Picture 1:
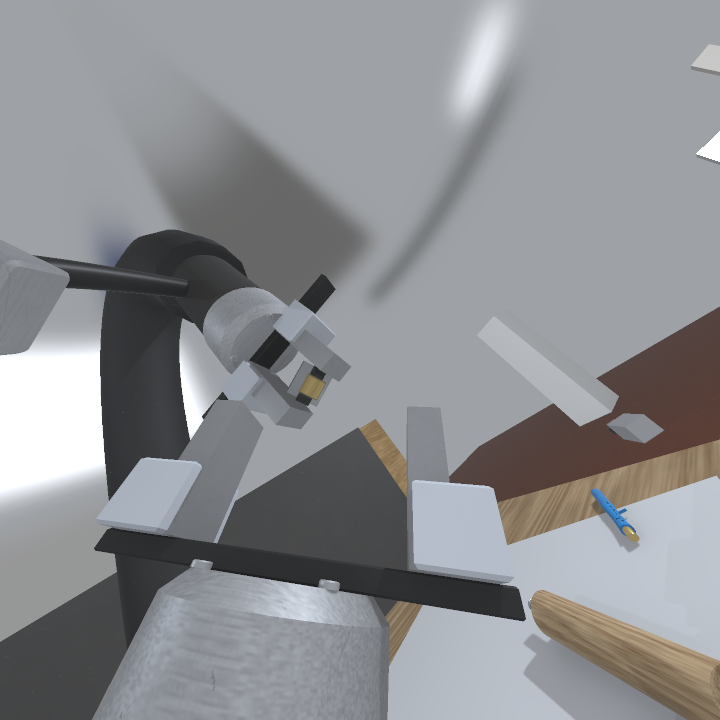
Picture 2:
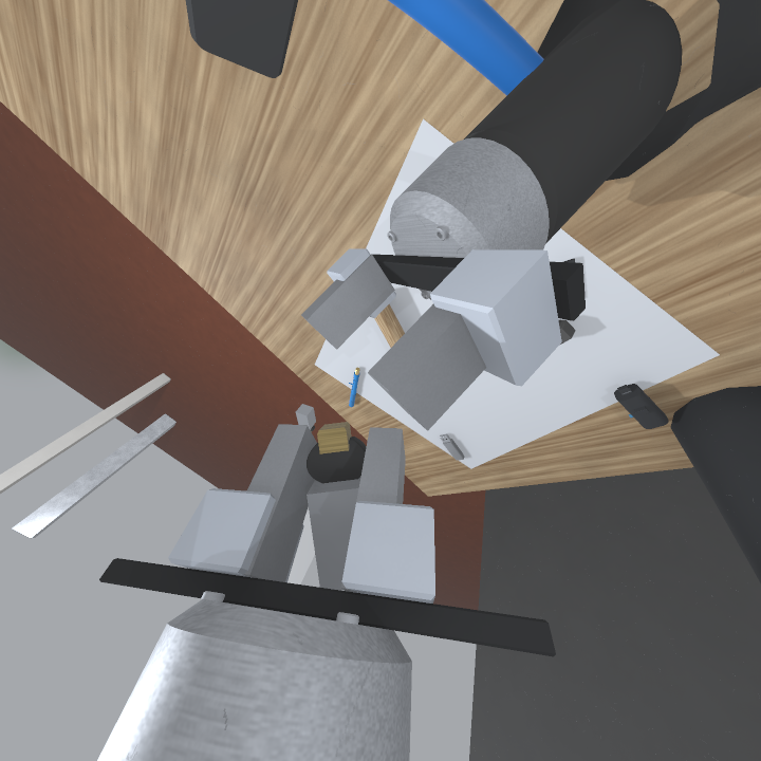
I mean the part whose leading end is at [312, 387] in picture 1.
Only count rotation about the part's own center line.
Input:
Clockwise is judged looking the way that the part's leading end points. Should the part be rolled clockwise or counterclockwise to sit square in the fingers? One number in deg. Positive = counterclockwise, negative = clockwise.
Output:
10

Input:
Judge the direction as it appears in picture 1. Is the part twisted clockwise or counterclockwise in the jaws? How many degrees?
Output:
10° counterclockwise

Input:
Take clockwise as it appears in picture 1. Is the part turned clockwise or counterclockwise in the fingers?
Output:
Counterclockwise

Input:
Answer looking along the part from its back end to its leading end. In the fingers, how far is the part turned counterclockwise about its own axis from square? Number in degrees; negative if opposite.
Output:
-10
